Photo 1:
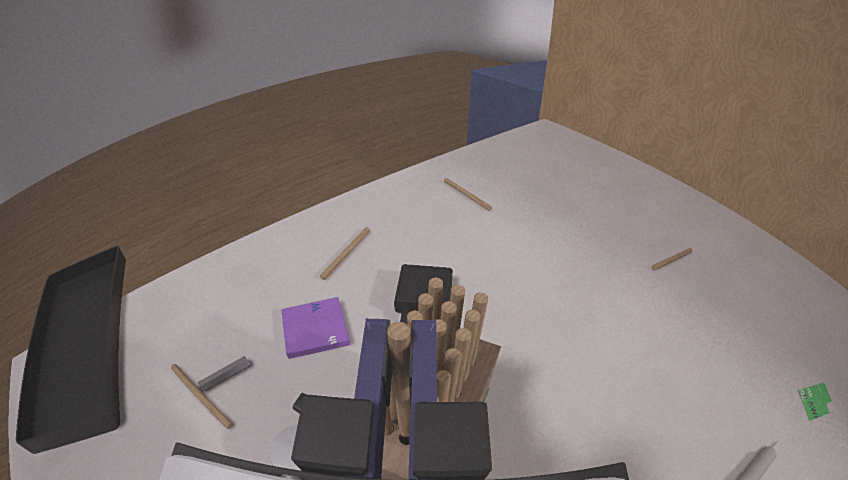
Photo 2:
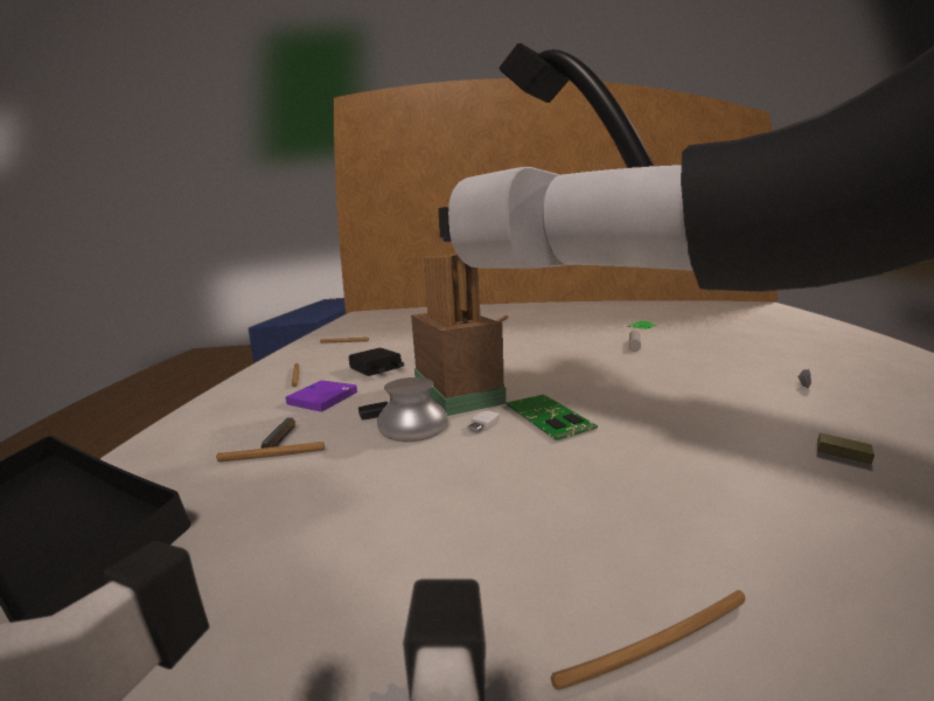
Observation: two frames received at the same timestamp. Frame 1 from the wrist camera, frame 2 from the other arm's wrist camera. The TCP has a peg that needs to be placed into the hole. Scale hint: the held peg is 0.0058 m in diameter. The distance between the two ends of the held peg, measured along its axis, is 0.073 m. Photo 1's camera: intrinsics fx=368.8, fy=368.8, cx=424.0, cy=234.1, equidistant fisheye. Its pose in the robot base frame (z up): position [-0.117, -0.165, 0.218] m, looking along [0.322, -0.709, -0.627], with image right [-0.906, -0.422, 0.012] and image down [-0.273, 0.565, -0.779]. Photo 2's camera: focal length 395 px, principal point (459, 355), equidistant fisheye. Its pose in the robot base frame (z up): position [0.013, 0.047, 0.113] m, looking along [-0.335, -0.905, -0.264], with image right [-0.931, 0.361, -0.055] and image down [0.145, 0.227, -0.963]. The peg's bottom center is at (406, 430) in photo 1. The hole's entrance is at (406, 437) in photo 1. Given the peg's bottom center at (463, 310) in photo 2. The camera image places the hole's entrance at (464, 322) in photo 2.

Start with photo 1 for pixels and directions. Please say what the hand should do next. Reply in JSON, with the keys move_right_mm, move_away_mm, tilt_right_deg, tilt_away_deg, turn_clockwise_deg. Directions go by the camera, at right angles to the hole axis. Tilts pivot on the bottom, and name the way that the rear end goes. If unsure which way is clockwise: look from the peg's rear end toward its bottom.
{"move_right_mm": -0.2, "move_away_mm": 0.0, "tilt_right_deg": 0, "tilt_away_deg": 0, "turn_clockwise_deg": 0}
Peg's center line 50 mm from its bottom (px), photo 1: (401, 373)
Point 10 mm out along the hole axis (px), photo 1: (405, 430)
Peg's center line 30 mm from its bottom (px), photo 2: (461, 269)
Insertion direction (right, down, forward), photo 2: [0.06, 0.96, 0.26]
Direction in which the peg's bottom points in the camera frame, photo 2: [0.06, 0.96, 0.26]
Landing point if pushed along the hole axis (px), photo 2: (464, 322)
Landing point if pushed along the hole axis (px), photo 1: (407, 437)
